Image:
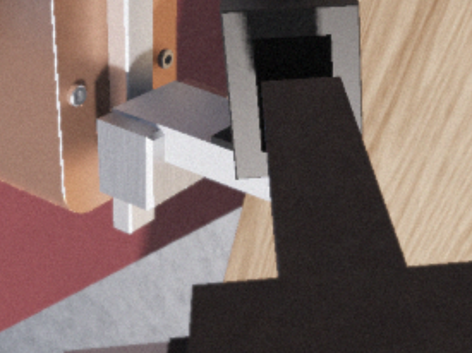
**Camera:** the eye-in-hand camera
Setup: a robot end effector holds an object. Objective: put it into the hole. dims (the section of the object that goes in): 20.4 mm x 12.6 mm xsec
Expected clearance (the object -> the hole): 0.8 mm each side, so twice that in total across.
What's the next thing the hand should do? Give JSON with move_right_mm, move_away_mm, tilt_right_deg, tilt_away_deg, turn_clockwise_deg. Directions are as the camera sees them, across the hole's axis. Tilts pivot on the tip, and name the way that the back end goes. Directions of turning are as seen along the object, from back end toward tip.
{"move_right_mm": 0.0, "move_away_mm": 0.0, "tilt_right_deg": 0, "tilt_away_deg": 0, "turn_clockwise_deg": 0}
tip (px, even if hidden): (304, 137)
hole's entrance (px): (295, 94)
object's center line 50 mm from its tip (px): (334, 291)
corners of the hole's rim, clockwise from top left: (252, 39), (331, 34), (336, 147), (261, 152)
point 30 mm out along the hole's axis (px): (307, 156)
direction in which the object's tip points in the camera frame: [-0.12, -0.43, 0.89]
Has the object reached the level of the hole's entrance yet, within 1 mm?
no
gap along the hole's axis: 21.7 mm
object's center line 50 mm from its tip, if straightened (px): (334, 291)
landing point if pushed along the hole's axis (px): (295, 94)
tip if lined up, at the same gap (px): (304, 137)
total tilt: 0°
